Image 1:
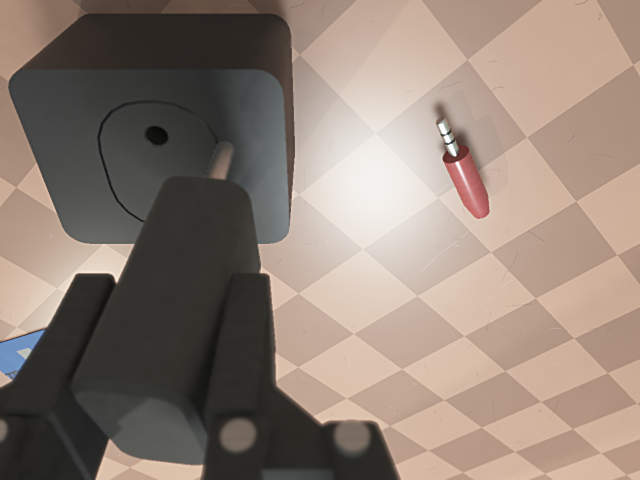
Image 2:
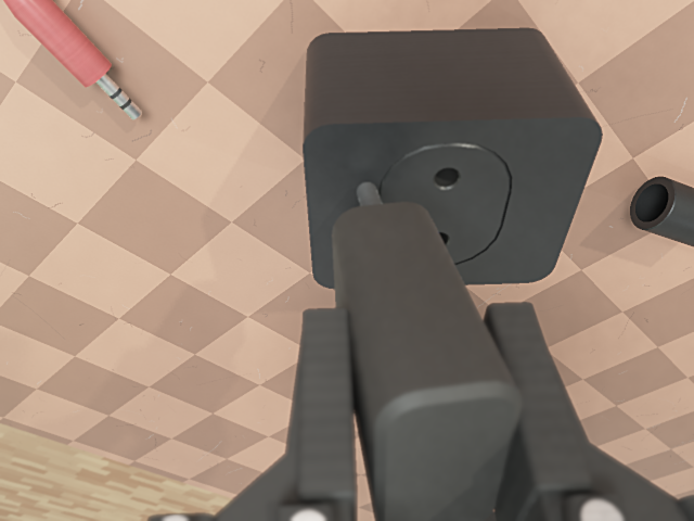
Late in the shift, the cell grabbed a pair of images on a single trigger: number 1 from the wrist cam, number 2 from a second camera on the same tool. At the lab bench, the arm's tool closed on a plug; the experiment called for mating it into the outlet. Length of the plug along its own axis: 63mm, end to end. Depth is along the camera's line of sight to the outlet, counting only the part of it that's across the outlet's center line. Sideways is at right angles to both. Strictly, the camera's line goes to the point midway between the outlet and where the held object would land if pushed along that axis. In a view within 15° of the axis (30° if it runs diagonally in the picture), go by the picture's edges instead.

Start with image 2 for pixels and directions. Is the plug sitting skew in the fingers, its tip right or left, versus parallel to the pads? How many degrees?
Left, 7°
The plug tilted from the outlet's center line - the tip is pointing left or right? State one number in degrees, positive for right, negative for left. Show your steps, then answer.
Tip at (366, 227)
50 mm back along its center line: (421, 399)
If it were straight, that would be at (383, 433)
The difference has a component of 44.7 px right
At about 6.27 px/mm, that's 44.7 / 6.27 = 7.1 mm
Its tail end leans asin(7.1 / 50) = 8° that way, so its tip points left
Final answer: -8
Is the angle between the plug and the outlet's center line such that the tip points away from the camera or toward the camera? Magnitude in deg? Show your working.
If it were straight, the plug would be seen about 43° from end-on
It's seen about 34° from end-on
Its tail end leans 43 - 34 = 9° toward the camera, so its tip points away from the camera
Final answer: Away, 9°
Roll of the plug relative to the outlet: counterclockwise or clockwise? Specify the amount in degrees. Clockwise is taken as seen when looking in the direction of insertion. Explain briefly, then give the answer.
Across its tip, its midline runs from (357, 228) to (375, 226)
Matched to the outlet, that would run from (357, 228) to (375, 226)
So it's rolled about 0°
Final answer: 0°
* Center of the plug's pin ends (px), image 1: (232, 177)
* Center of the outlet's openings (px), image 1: (164, 170)
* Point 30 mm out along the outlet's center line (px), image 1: (130, 247)
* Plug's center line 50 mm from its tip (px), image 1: (171, 362)
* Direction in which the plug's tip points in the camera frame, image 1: [0.11, -0.75, 0.65]
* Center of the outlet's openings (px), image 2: (442, 211)
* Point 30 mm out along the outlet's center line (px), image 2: (465, 313)
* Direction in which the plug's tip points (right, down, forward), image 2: [-0.14, -0.58, 0.80]
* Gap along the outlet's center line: 4.0 mm
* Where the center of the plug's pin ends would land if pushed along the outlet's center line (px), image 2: (365, 215)
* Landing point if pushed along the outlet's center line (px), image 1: (234, 169)
